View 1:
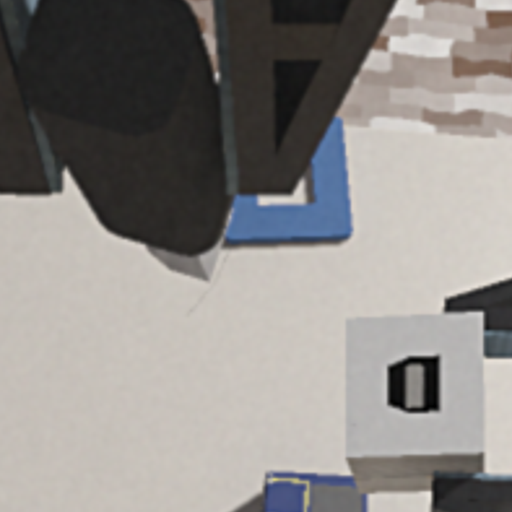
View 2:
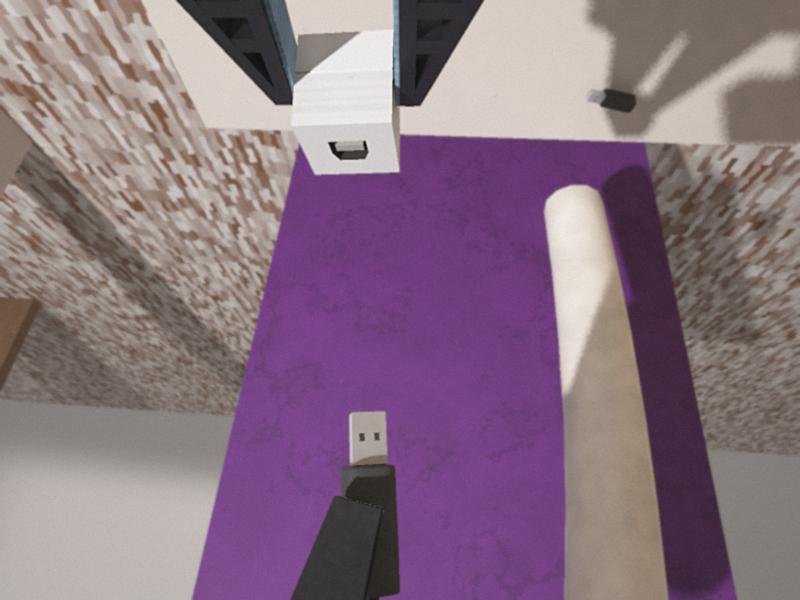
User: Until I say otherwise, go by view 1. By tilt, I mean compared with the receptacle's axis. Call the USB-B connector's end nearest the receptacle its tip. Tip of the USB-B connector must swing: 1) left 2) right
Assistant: 2

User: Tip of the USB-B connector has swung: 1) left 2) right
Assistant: 1

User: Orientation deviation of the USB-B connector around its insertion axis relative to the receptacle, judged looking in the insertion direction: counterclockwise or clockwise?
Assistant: clockwise

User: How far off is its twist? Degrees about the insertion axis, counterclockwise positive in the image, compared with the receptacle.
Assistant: -18

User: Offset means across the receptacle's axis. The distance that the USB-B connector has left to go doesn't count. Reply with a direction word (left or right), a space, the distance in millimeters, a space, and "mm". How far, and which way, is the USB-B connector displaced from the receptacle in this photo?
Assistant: left 20.6 mm

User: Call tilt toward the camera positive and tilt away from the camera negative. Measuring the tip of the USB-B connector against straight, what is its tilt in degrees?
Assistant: -5°
